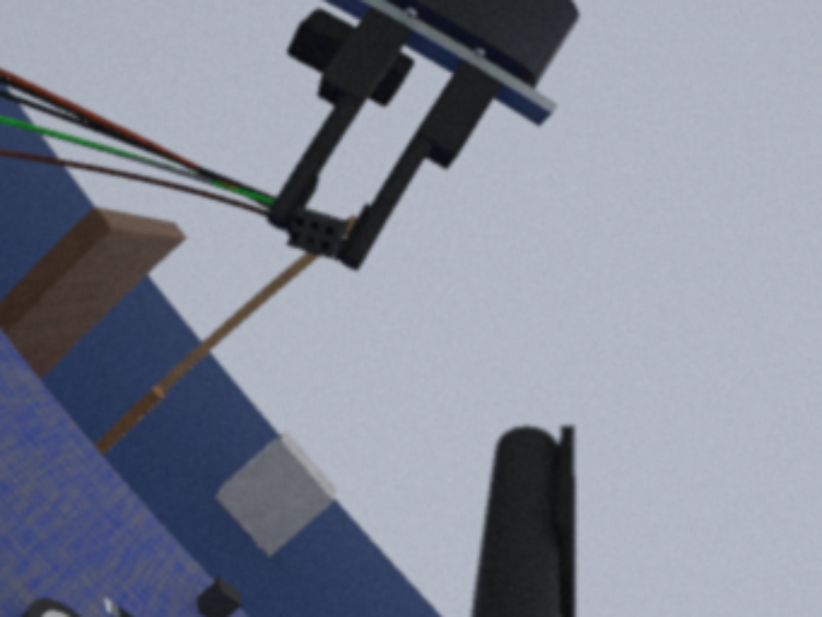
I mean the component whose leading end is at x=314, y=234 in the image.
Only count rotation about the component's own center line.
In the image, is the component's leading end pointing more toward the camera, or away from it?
Toward

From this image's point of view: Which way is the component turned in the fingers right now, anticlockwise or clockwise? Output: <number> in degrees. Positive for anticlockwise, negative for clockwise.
11

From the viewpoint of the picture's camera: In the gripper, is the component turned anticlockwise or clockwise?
Anticlockwise

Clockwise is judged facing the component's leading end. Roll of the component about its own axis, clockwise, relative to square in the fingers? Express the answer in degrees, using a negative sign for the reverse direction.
-11
